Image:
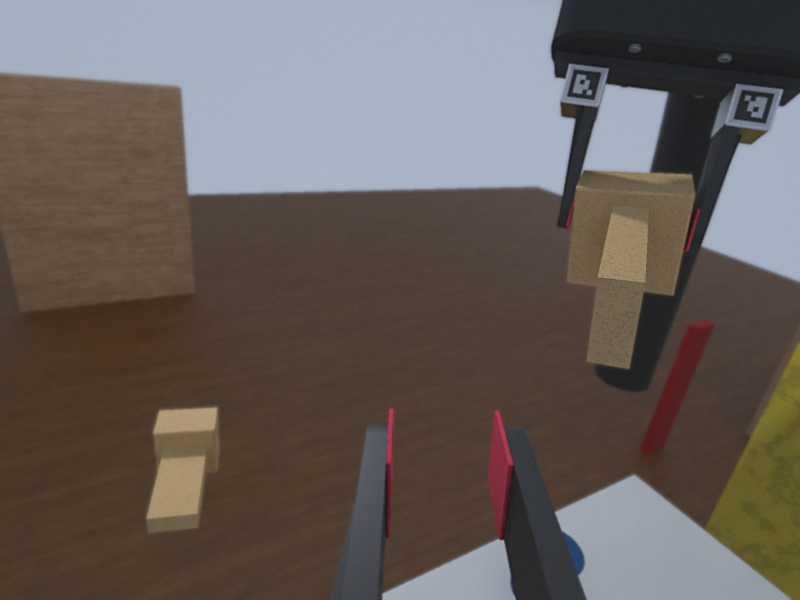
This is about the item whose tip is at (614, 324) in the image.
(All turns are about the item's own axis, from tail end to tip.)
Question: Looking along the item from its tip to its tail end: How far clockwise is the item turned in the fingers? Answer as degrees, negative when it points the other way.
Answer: -8
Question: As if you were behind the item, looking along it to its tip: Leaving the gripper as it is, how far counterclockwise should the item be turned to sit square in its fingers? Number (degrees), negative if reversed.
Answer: 8
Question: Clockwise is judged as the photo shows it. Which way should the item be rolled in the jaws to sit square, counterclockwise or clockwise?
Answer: clockwise
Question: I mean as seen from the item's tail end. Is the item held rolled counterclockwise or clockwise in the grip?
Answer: clockwise
